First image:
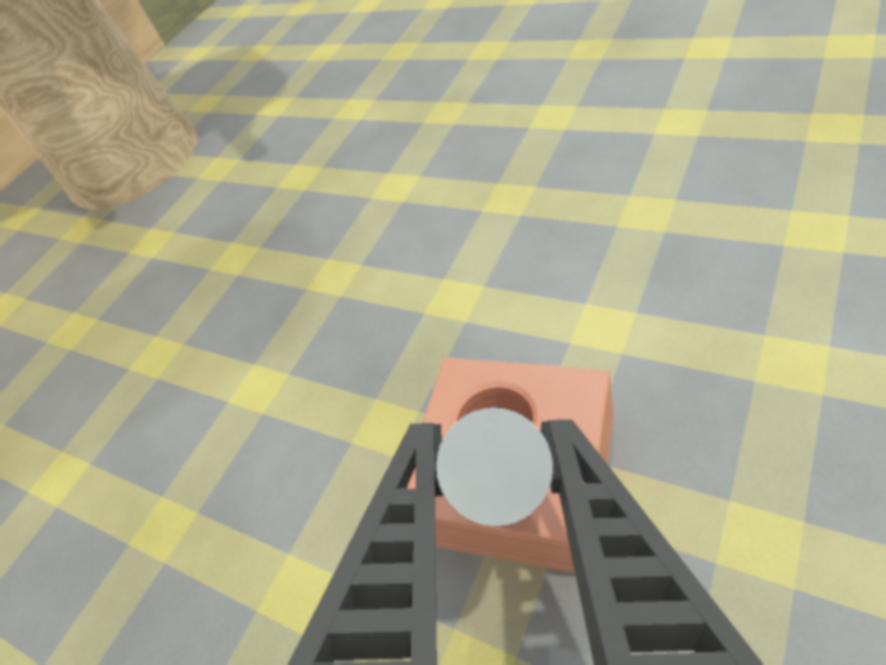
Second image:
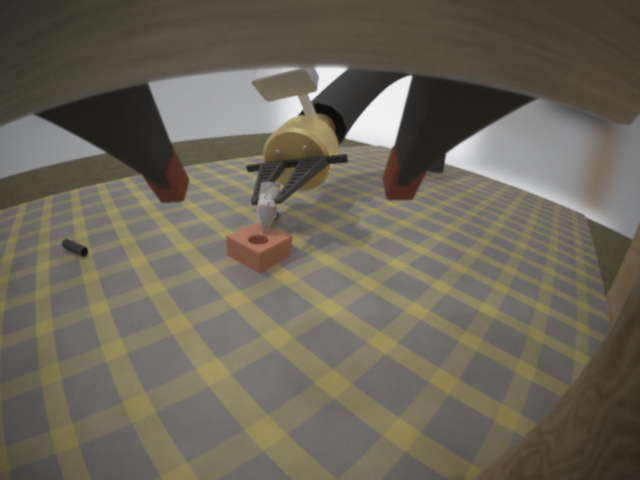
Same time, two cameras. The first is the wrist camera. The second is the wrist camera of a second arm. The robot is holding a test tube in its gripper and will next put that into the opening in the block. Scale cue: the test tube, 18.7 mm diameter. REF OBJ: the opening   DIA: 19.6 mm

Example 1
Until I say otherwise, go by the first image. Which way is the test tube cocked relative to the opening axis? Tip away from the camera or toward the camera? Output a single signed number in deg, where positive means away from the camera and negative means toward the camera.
+31
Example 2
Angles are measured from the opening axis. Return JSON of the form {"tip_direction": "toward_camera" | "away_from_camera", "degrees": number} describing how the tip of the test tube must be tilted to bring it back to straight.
{"tip_direction": "toward_camera", "degrees": 31}
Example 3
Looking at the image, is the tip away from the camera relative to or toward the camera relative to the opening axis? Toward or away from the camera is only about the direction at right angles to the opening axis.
toward
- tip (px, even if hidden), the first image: x=495, y=454
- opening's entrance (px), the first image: x=493, y=418
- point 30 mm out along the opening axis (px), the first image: x=466, y=347
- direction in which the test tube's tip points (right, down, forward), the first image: [0.09, 0.15, 0.98]
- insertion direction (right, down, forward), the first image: [0.25, 0.61, 0.75]
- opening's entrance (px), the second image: x=258, y=238
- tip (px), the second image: x=264, y=231
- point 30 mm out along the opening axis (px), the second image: x=258, y=208
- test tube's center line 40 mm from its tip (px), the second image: x=270, y=190
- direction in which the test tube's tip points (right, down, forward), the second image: [-0.12, 0.99, -0.09]
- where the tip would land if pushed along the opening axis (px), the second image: x=264, y=233
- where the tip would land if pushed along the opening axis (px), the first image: x=497, y=460
